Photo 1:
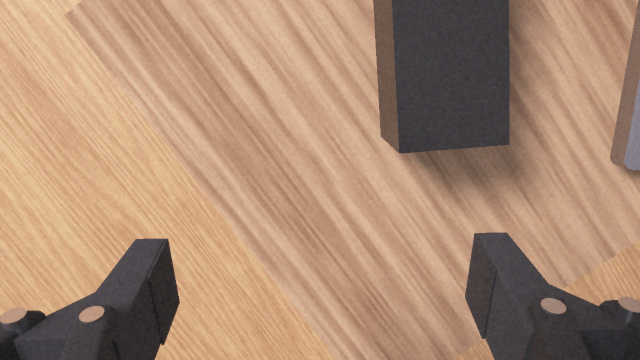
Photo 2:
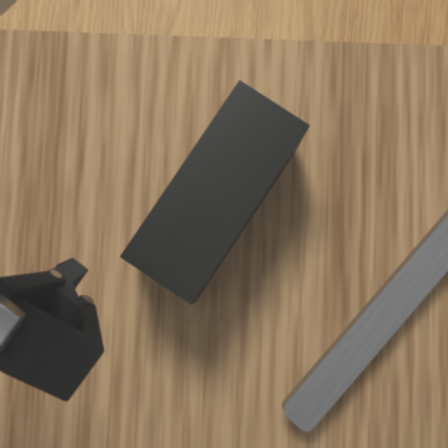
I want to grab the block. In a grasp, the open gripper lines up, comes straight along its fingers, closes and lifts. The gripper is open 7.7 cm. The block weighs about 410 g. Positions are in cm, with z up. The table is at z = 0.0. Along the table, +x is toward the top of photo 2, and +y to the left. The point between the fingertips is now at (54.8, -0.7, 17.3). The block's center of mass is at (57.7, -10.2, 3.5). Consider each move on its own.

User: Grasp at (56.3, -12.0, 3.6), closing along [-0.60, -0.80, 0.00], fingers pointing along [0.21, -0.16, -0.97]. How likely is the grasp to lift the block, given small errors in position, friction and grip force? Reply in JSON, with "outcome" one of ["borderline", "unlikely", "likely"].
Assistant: {"outcome": "unlikely"}

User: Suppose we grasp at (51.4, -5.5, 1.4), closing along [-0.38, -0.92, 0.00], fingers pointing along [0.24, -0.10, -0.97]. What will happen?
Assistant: A finger catches its edge, and pushes it aside.

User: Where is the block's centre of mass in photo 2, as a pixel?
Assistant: (216, 198)

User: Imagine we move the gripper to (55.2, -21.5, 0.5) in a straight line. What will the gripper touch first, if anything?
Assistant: The block

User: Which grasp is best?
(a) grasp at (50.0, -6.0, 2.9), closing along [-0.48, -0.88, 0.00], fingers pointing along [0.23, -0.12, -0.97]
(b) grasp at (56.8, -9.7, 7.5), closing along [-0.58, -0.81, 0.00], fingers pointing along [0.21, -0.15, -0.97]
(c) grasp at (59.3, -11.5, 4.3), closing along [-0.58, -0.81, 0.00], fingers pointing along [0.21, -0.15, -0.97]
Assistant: (c)

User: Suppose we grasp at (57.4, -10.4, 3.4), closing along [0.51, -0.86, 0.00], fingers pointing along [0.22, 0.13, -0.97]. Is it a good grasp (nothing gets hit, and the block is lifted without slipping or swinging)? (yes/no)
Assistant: no

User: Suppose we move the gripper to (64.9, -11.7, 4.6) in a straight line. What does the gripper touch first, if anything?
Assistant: The block

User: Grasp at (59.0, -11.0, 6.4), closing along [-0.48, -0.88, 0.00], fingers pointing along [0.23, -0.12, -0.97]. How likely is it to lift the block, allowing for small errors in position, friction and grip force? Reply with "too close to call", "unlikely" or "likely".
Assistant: likely
